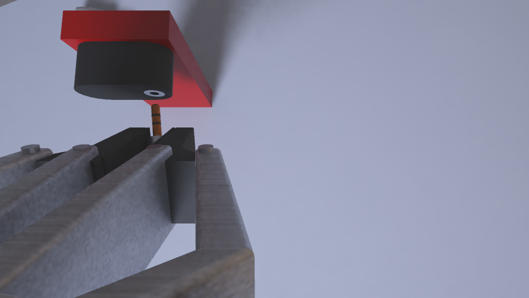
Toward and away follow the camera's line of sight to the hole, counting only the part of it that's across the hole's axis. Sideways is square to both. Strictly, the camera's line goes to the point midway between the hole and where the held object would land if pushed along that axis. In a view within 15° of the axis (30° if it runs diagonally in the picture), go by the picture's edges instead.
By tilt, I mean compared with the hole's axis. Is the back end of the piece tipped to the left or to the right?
right
